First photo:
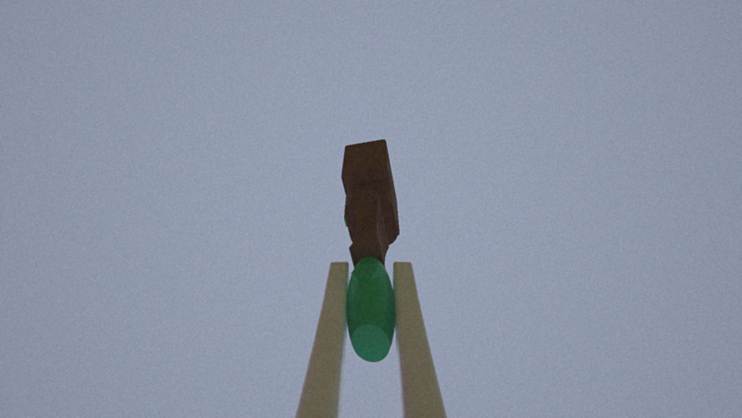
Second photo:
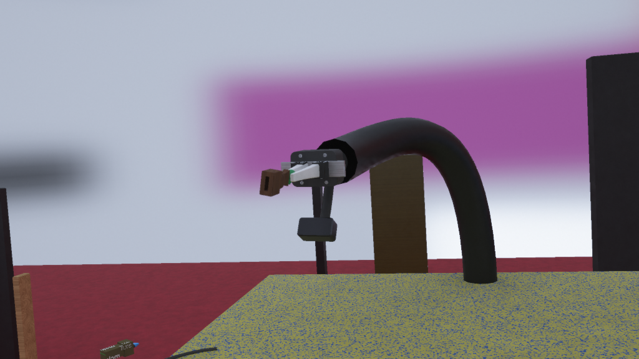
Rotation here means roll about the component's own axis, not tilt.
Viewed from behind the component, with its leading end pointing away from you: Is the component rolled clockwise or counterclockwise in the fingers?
Counterclockwise
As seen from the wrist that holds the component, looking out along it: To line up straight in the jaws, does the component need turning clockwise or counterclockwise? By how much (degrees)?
Clockwise, 11 degrees
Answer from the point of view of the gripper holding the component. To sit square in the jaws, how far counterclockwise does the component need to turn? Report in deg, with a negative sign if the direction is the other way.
-11
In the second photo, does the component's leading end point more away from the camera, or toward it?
Toward
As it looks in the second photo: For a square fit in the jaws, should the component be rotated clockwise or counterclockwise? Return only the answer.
Counterclockwise
